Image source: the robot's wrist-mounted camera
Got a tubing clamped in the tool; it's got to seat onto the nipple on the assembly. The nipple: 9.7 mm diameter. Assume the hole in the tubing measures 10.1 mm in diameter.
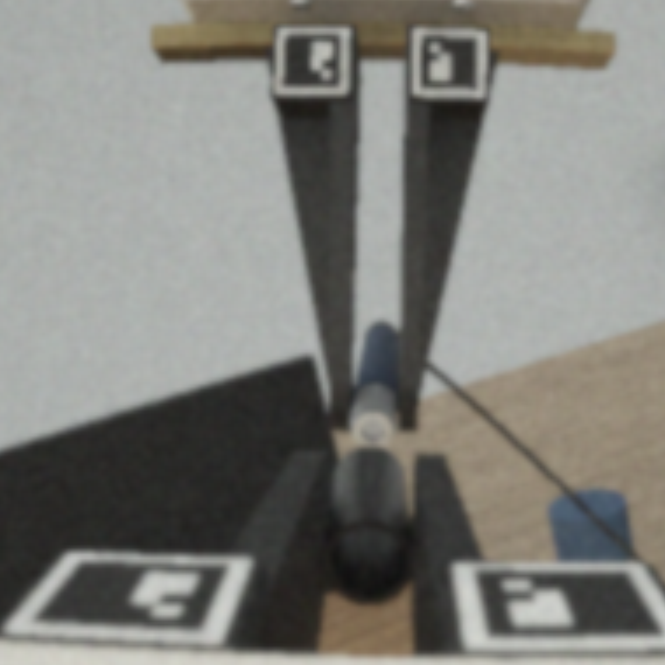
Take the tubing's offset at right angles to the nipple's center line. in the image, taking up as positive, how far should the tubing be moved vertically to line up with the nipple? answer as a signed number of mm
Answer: +2.8 mm
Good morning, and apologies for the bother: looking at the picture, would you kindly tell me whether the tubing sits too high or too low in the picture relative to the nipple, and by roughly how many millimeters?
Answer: Too low, by 2.8 mm
